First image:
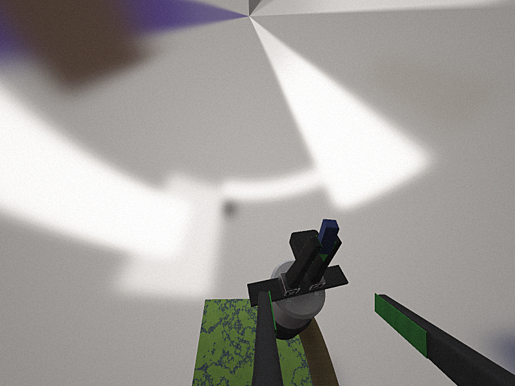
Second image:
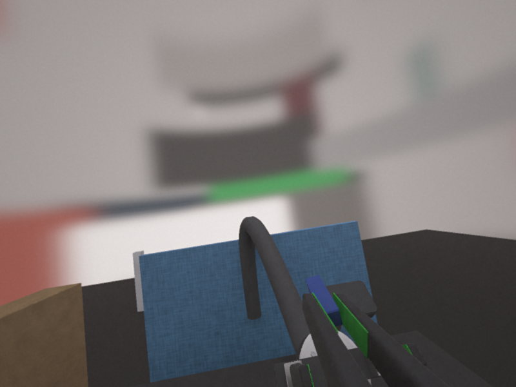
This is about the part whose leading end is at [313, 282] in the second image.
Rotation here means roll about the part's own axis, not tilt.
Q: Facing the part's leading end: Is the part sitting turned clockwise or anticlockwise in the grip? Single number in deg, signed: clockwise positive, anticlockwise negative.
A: +20

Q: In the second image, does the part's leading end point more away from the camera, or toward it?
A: Away

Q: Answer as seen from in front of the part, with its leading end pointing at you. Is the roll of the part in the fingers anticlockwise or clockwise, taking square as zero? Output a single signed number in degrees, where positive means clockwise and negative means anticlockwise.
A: +20

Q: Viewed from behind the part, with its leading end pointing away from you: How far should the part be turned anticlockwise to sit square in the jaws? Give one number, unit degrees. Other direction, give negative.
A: -20

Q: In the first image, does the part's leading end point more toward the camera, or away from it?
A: Toward
